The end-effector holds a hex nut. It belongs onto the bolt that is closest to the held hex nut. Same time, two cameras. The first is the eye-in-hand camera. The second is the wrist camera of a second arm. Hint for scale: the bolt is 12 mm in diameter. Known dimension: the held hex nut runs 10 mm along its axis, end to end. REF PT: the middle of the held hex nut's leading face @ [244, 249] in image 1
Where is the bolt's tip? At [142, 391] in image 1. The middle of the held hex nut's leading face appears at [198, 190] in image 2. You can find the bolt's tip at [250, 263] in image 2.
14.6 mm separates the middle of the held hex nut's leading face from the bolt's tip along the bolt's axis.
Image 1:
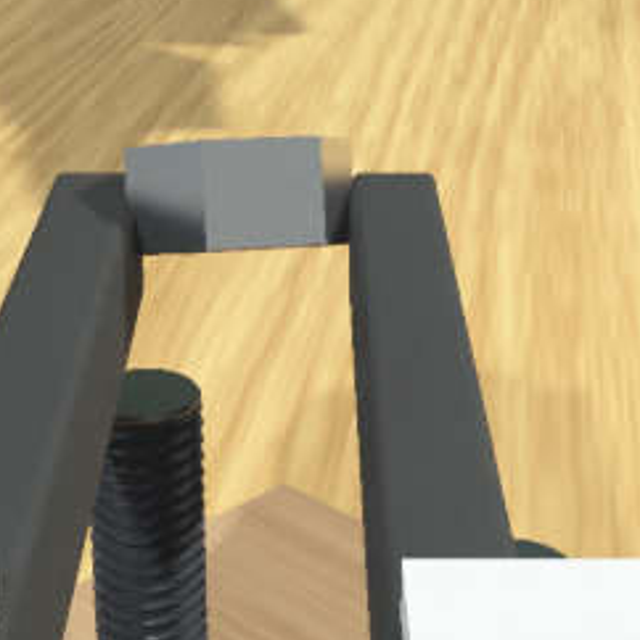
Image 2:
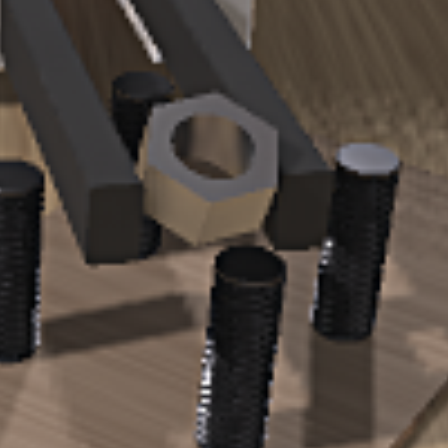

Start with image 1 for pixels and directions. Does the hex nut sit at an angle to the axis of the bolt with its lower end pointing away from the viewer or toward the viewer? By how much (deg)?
21° toward
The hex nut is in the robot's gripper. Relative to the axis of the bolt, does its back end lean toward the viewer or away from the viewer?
away
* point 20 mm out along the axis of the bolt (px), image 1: [134, 201]
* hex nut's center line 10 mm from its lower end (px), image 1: [239, 145]
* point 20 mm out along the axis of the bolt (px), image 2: [264, 151]
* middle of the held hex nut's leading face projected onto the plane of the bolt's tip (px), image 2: [190, 272]
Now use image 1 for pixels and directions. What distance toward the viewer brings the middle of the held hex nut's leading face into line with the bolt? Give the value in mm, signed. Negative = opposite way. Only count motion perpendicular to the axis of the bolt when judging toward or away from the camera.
0.5
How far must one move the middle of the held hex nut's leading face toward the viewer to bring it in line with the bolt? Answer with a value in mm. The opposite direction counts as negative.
0.5
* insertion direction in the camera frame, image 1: [0.00, 0.93, 0.36]
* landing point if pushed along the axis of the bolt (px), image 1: [246, 386]
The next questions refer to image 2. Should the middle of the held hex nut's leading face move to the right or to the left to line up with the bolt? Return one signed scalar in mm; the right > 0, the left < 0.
9.2
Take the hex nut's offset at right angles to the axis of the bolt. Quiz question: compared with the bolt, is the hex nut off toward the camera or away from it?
Toward it
